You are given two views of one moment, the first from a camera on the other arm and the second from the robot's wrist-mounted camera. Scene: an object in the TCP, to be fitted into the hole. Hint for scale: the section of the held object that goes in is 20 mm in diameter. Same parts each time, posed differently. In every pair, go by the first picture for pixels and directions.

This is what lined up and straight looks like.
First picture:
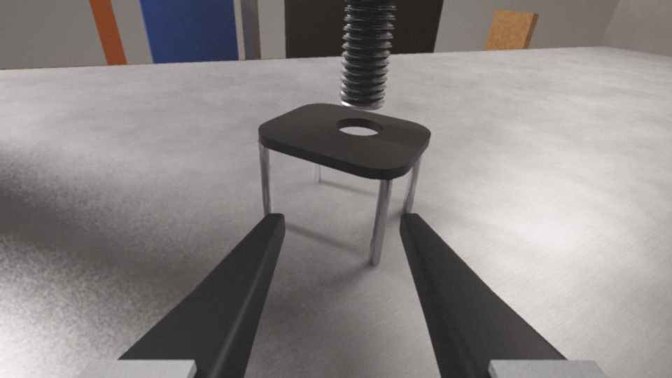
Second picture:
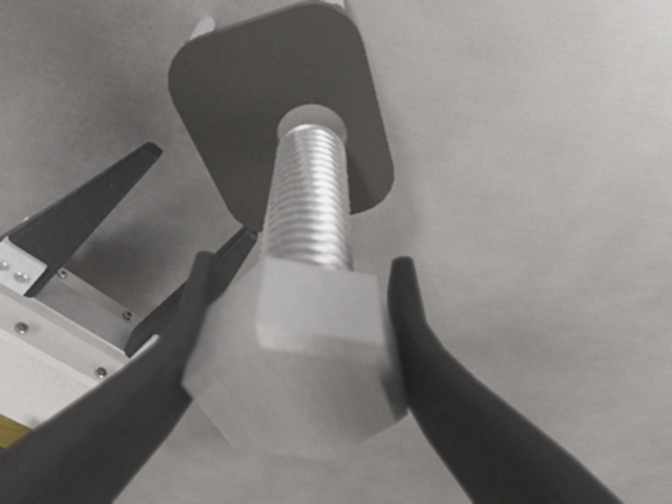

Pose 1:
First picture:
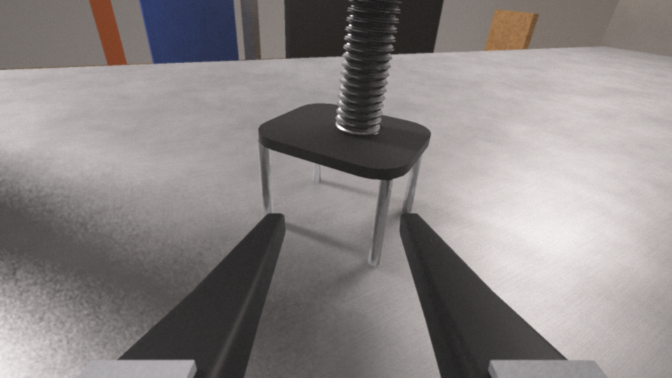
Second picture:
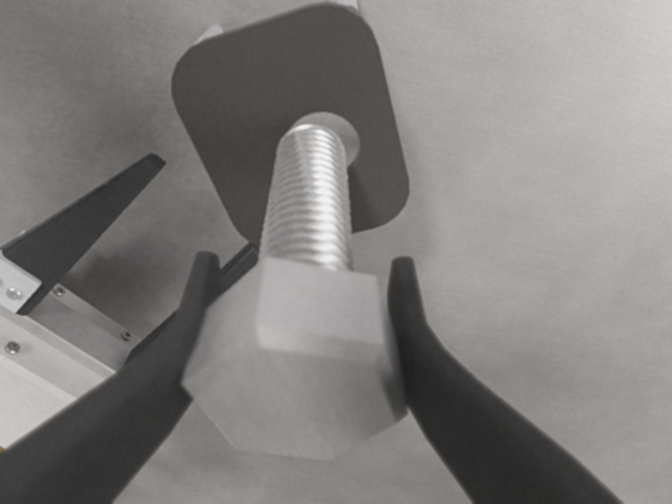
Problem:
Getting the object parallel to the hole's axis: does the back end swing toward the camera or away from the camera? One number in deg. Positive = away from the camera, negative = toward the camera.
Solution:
1
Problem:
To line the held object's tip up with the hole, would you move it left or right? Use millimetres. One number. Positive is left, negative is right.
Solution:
-0.9
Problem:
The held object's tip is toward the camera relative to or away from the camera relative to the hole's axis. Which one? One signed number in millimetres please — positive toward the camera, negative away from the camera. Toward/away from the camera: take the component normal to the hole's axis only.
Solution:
3.5
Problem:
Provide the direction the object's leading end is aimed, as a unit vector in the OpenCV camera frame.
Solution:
[-0.11, 0.84, 0.53]
